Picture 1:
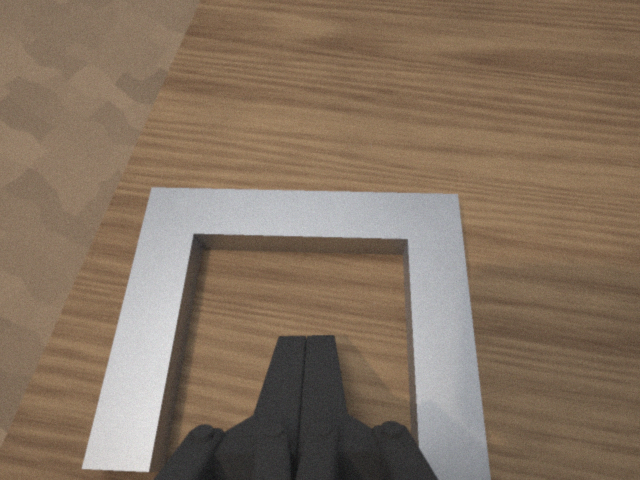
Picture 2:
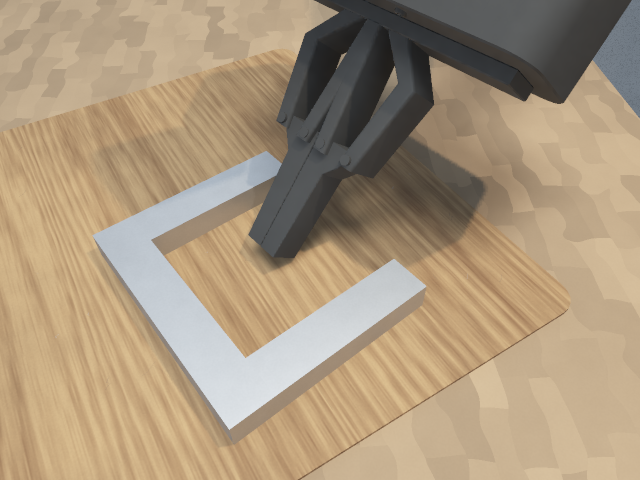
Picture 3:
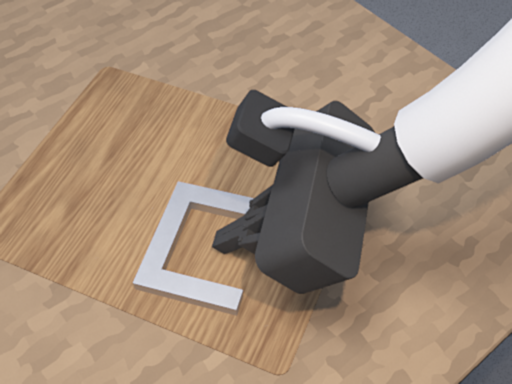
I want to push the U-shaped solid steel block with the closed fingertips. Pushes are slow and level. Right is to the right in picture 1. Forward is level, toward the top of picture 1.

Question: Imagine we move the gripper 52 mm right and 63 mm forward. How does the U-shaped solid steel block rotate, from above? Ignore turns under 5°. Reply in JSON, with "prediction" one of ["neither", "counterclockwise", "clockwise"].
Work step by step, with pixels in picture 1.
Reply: The push goes from (307, 357) to (440, 196).
In picture 1, it goes mostly up.
The center of mass is at (297, 289).
The push's line passes right of the center of mass.
Pushing up, right of the center of mass, turns it counterclockwise.
Answer: {"prediction": "counterclockwise"}
